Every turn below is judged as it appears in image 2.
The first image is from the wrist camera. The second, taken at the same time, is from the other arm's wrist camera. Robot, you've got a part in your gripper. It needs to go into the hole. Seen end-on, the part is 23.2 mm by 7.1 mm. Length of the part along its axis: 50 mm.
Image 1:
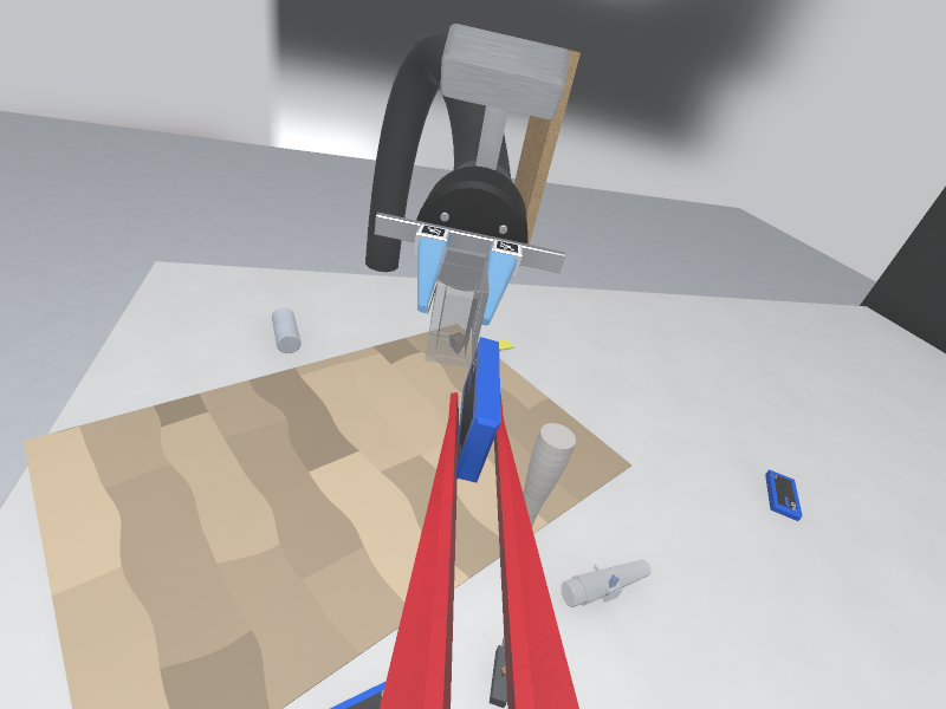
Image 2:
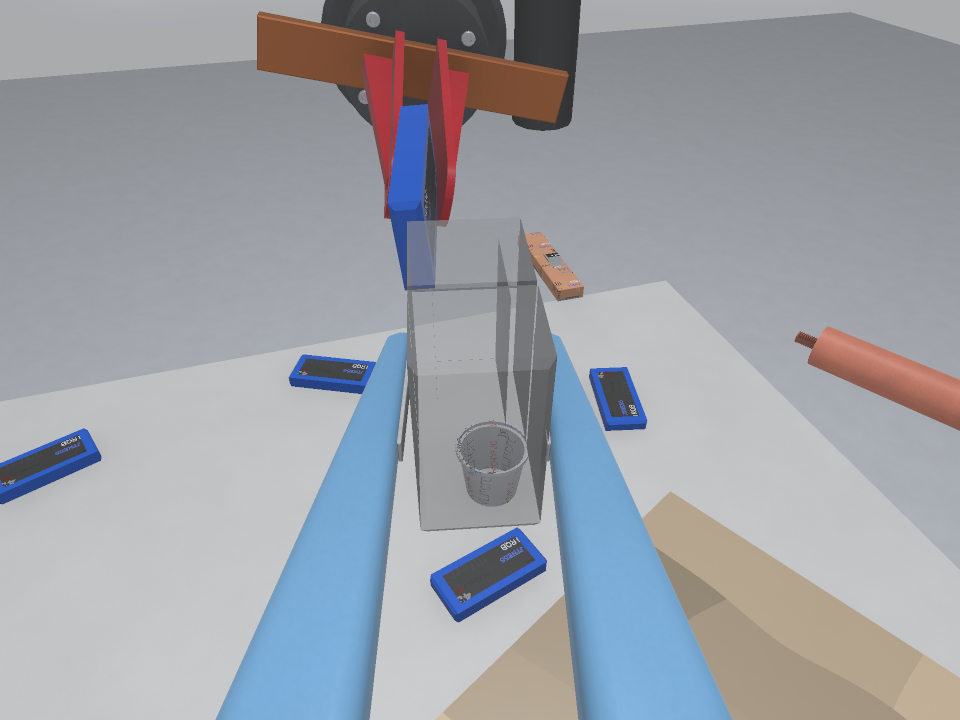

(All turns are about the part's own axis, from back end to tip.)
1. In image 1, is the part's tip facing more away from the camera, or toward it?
away
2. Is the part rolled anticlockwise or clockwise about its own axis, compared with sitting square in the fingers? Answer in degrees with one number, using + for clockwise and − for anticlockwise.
-17
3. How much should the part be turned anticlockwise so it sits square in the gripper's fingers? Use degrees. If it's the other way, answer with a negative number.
-17
